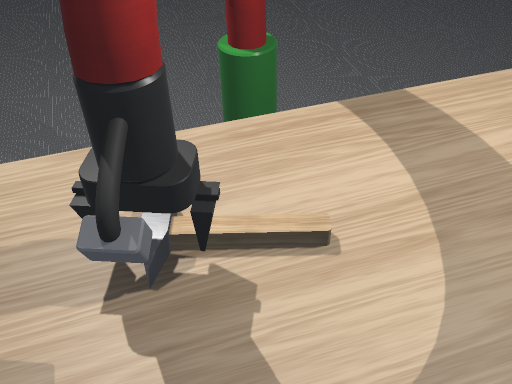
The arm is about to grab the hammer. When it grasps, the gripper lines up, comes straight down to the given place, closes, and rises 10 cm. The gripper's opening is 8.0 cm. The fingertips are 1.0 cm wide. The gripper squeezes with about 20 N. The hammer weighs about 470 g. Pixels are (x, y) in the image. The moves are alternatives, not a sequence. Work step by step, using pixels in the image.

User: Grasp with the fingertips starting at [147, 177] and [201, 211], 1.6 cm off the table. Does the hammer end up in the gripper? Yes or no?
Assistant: Way in: clear.
The fingers overlap it by 1.0 cm from their tips.
They meet a corner or a slope.
That's too steep for friction to hold.
Answer: No

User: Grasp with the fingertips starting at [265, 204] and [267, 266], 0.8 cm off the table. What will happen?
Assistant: Way in: clear.
The fingers overlap it by 1.1 cm from their tips.
Width at the pads: 2.3 cm
Once gripped, the pads press on it head-on.
Weight: about 470 g
Center of mass: [165, 228], 9.3 cm horizontally from the middle of where it's gripped
That's more twist than the pads can resist.
Answer: It swings in the fingers, since they grip too far from its center of mass.
